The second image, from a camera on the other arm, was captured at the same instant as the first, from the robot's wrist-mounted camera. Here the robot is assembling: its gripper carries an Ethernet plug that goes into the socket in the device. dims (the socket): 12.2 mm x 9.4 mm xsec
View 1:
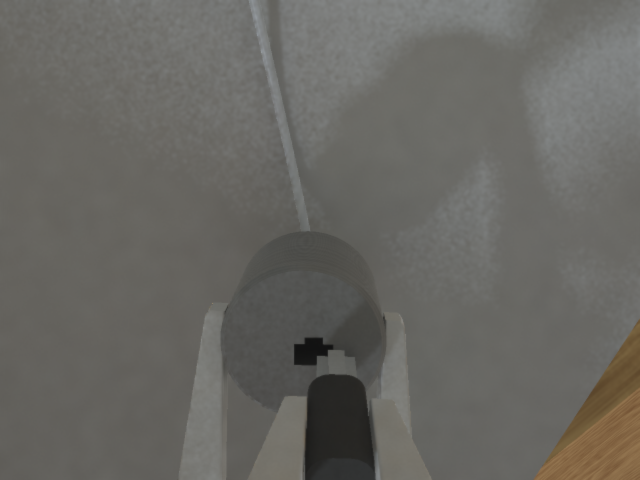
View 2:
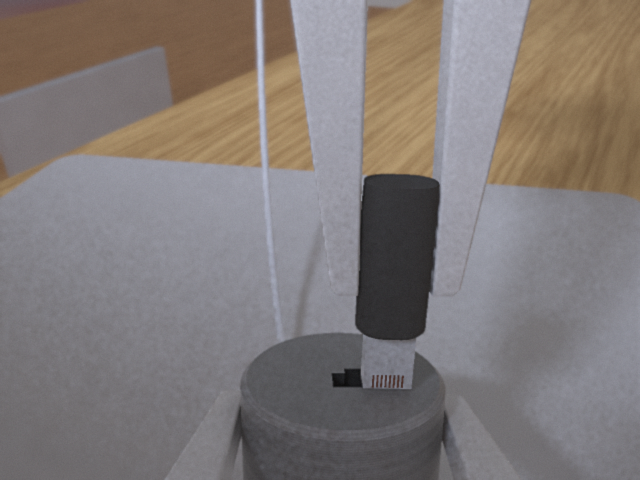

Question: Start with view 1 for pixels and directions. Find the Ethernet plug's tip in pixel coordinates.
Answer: [335, 365]
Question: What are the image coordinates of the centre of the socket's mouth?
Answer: [313, 354]
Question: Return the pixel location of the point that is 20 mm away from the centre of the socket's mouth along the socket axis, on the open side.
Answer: [311, 387]
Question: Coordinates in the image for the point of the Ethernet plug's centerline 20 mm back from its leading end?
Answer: [337, 403]
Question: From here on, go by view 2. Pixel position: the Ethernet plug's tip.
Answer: [385, 381]
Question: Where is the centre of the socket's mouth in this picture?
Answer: [356, 379]
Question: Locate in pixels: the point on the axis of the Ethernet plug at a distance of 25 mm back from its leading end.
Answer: [392, 288]
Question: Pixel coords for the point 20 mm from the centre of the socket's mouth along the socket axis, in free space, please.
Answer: [359, 305]
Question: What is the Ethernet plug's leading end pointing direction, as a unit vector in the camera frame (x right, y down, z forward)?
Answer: [-0.03, 0.94, 0.35]
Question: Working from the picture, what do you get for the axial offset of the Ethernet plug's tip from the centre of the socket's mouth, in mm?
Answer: 1.2 mm
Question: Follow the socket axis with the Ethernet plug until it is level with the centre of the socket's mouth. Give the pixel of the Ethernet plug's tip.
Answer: [385, 385]
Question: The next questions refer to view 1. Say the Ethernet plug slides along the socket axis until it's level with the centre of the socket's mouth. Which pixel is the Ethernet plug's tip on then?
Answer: [335, 363]
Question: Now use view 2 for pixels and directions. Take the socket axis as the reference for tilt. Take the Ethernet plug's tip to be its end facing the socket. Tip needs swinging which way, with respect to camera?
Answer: Toward the camera.
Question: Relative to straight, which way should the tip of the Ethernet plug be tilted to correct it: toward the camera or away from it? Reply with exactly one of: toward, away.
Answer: toward
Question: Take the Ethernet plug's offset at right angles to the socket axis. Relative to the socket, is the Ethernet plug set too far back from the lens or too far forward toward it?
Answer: Too far forward toward the lens, 2.0 mm.
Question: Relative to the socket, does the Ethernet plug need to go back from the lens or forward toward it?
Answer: Back from the lens, 2.0 mm.
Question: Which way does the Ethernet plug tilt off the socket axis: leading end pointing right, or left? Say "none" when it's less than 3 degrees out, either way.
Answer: none
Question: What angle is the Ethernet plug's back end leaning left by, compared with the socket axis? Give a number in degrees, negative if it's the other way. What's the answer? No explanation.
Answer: -1
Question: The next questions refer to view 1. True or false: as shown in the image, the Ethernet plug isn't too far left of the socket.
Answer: True
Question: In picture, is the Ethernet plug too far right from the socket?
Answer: Yes
